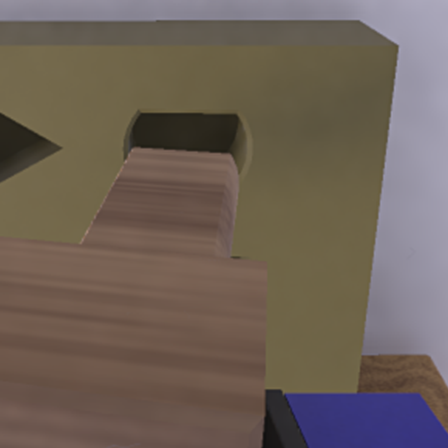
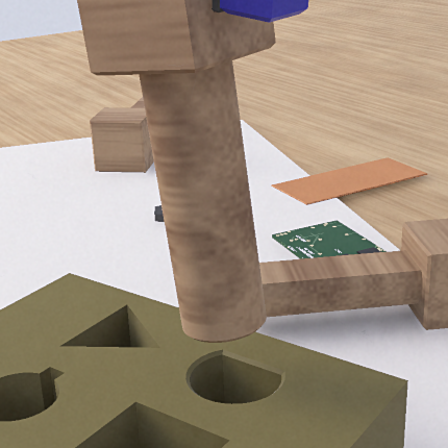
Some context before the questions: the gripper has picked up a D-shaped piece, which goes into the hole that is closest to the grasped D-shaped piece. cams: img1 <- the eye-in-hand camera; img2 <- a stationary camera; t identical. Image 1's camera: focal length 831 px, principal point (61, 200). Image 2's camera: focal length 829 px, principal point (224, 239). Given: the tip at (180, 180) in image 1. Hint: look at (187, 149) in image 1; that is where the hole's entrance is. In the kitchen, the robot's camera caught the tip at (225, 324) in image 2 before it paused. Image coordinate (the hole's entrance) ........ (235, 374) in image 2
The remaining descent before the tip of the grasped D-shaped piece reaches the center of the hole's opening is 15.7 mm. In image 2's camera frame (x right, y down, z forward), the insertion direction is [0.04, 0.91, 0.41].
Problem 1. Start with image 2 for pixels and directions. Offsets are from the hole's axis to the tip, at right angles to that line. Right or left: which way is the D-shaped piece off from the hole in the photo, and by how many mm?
Left, 2.3 mm
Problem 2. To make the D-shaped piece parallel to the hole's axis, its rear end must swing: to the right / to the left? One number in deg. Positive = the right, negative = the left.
6
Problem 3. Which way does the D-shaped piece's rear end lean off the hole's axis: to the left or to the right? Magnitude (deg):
Left, 6 degrees
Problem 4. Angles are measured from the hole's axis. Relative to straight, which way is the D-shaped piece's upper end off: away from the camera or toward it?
Its upper end is off away from the camera.
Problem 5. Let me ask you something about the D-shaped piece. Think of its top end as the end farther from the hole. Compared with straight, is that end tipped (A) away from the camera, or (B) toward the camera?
A
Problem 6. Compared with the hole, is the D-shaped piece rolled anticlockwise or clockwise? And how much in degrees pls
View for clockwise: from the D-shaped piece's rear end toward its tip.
Clockwise, 1 degree
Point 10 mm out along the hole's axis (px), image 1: (188, 164)
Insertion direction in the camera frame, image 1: [0.11, -0.35, 0.93]
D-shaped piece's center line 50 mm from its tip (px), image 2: (196, 139)
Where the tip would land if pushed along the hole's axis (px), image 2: (227, 375)
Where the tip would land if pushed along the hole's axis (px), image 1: (178, 156)
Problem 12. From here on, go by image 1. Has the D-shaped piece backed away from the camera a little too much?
Yes
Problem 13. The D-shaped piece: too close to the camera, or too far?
Too far
